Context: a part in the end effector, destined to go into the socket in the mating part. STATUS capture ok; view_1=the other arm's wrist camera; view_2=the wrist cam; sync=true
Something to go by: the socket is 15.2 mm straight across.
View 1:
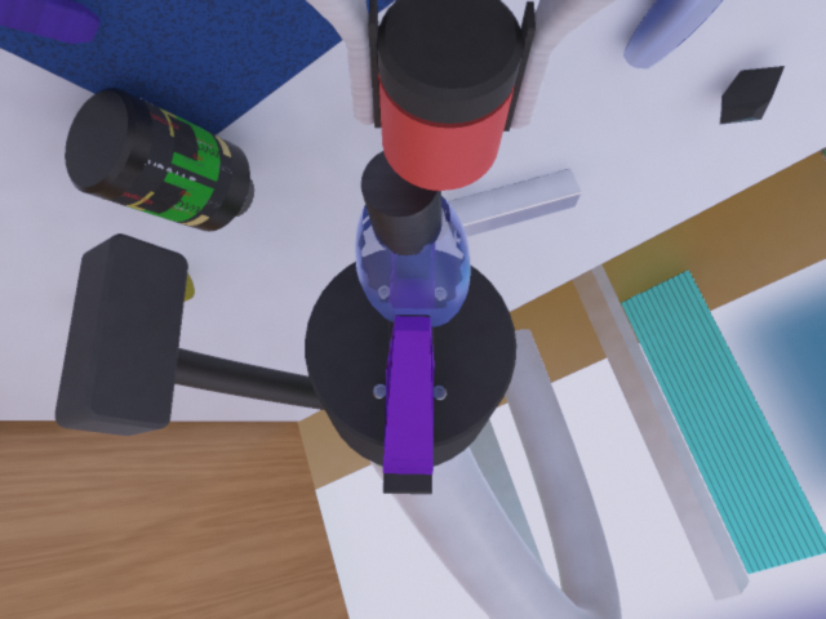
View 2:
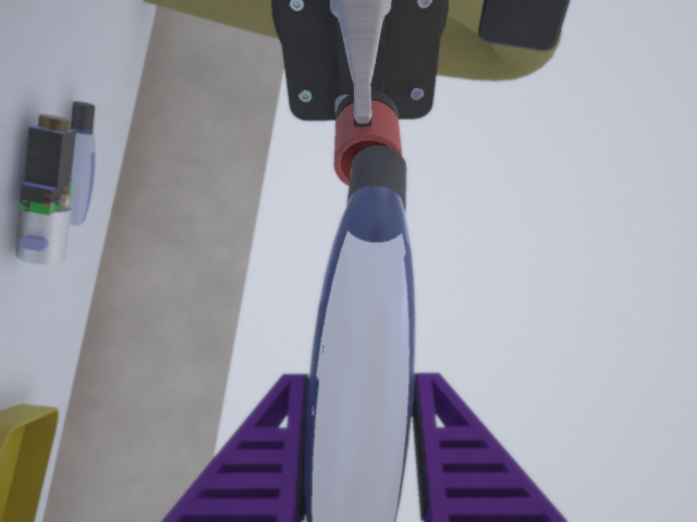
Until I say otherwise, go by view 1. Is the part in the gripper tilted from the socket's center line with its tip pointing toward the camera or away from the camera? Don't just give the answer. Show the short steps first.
Tip at (400, 181)
50 mm back along its center line: (414, 269)
If it were straight, that would be at (400, 286)
The difference has a component of 16.7 px away from the camera
At about 3.84 px/mm, that's 16.7 / 3.84 = 4.3 mm
Its tail end leans asin(4.3 / 50) = 5° that way, so its tip points toward the camera
Answer: Toward

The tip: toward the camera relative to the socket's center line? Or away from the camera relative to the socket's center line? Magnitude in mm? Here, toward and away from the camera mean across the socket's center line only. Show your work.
View 1: tip at (400, 181), socket at (440, 139)
View 2: tip at (379, 166), socket at (368, 165)
Let g be the gap along the axis, d the offset away from view 1's camera, and s the offset to the right in view 1
s ≈ -6.3 mm
In view 1 it looks 7.5 mm out along the axis: 0.55 g - 0.83 d - 0.04 s = 7.5
In view 2 it looks 2.7 mm across the axis (right is positive): -1.0 d - 0.01 s = 2.7
Solving: g = 9.2 mm, d = -2.6 mm
Answer: 2.6 mm toward

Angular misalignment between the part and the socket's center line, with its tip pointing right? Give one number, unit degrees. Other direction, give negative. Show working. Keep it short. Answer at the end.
Tip at (400, 181)
50 mm back along its center line: (414, 269)
If it were straight, that would be at (400, 286)
The difference has a component of 13.2 px right
At about 4.14 px/mm, that's 13.2 / 4.14 = 3.2 mm
Its tail end leans asin(3.2 / 50) = 4° that way, so its tip points left
Answer: -4
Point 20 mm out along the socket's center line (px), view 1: (434, 199)
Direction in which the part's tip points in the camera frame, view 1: [-0.05, -0.25, -0.97]
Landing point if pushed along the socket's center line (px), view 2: (378, 145)
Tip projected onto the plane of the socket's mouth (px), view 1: (400, 152)

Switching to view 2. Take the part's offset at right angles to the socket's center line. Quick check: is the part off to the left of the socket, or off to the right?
It's off to the right.

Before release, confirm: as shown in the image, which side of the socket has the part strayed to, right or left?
Right
